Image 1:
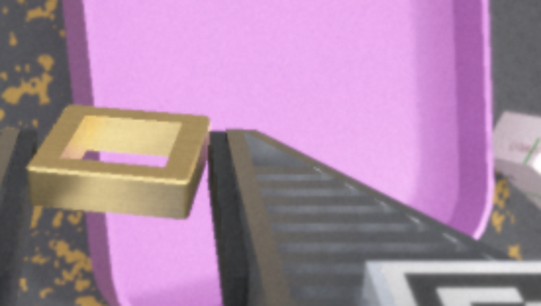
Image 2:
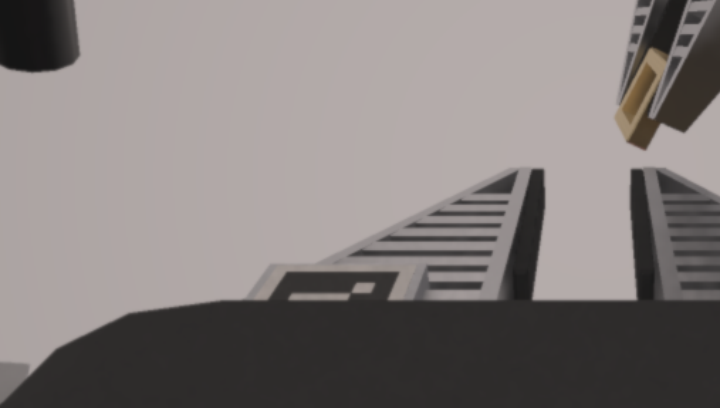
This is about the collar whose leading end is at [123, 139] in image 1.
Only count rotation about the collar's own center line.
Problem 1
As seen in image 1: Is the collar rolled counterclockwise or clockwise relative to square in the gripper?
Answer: clockwise

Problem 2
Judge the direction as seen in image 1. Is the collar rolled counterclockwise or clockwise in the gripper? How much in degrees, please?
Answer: clockwise, 11.3°

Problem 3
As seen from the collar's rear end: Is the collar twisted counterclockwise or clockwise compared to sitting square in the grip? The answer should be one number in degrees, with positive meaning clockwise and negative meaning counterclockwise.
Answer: -11.3

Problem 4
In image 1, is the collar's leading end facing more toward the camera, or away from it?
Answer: toward
